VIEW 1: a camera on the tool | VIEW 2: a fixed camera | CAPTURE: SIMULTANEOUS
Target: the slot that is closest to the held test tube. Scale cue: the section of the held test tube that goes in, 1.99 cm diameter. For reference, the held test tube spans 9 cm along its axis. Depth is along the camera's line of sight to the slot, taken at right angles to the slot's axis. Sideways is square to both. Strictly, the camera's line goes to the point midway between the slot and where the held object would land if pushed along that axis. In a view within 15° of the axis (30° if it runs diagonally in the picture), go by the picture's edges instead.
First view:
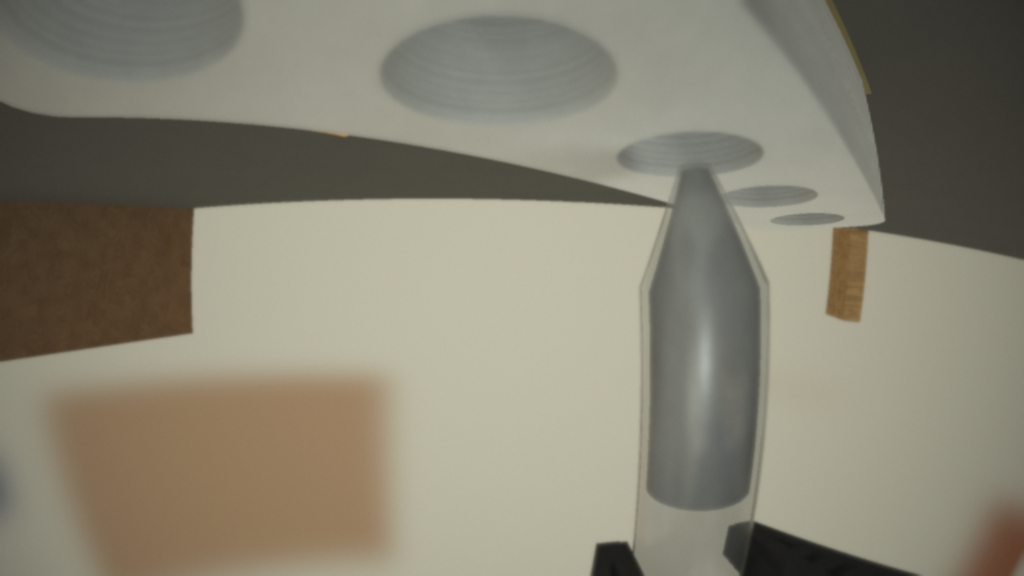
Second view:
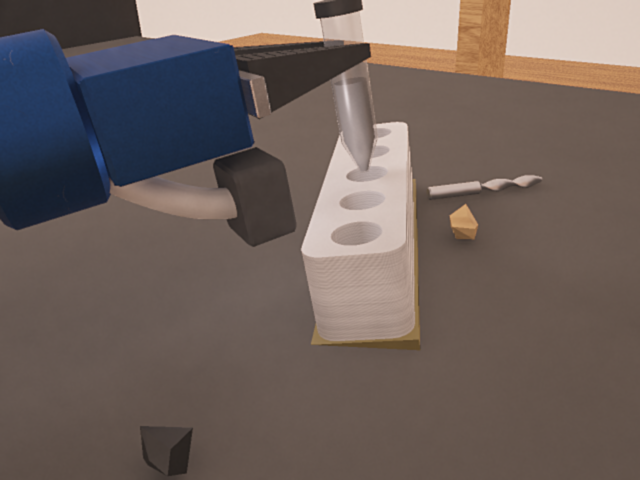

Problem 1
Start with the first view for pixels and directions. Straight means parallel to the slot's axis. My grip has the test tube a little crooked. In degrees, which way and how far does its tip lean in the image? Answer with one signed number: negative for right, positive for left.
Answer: 2.1°
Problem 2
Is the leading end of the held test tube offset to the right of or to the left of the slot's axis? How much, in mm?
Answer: Right, 0.5 mm
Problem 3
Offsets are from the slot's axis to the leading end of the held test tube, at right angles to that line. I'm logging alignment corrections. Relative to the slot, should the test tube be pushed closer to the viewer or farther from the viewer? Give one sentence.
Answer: It should be pushed farther from the viewer.
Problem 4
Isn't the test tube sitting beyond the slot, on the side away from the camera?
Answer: No
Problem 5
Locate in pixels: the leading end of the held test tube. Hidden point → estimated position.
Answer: x=694, y=166
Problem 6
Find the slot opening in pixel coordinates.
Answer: x=690, y=157
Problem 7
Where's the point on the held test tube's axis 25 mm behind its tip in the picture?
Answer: x=705, y=332
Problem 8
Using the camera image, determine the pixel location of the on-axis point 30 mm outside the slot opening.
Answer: x=695, y=353
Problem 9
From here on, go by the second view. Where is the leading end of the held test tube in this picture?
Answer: x=364, y=171
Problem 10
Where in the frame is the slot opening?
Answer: x=366, y=173
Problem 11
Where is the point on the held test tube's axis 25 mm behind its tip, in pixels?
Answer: x=357, y=127
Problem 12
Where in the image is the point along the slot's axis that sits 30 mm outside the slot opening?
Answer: x=359, y=121
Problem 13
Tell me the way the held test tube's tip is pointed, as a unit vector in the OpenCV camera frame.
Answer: [0.18, 0.89, 0.42]
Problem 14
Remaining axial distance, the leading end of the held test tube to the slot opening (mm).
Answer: 1.7 mm
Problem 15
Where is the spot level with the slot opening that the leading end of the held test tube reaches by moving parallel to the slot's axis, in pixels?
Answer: x=365, y=174
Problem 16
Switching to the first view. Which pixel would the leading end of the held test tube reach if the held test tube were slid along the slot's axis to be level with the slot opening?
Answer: x=693, y=155
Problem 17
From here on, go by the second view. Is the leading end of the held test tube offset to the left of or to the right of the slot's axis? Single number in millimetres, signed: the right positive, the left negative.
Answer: -1.1
